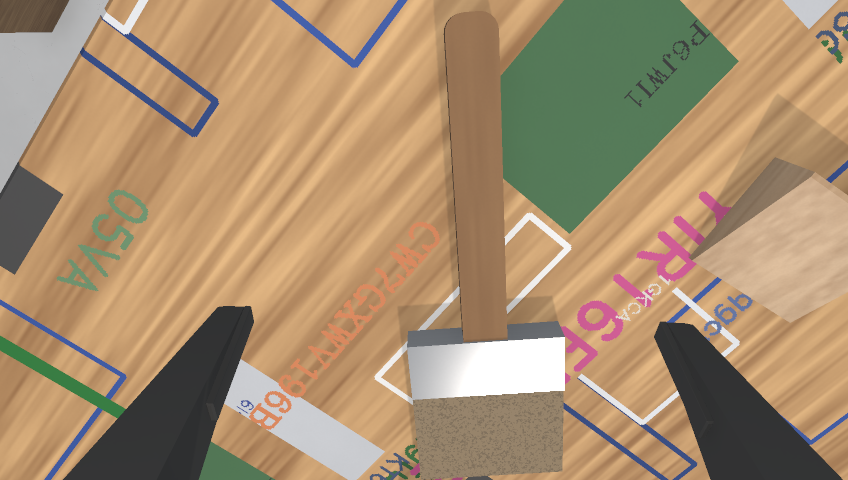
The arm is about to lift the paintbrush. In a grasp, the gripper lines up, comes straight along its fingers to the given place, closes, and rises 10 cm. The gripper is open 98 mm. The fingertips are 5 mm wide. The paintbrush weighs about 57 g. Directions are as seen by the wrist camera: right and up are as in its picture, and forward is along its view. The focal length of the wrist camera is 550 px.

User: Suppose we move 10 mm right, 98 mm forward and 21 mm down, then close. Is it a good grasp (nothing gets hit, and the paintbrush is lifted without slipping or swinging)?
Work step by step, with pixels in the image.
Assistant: Open fingertips: (349, 332) and (581, 341)
Their height above the table: 6 mm
Way in: clear.
The fingers overlap it by 8 mm from their tips.
Width at the pads: 64 mm
Once gripped, the pads press on it head-on.
Weight: about 57 g
Center of mass: (484, 334)
The pads can hold that.
Answer: Yes.

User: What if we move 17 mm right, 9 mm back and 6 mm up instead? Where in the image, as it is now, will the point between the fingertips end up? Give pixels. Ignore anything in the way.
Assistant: (533, 301)

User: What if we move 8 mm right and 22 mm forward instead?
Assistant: (479, 309)

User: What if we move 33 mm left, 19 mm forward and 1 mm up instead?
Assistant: (330, 308)

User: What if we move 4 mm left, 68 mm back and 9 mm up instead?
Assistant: (451, 327)
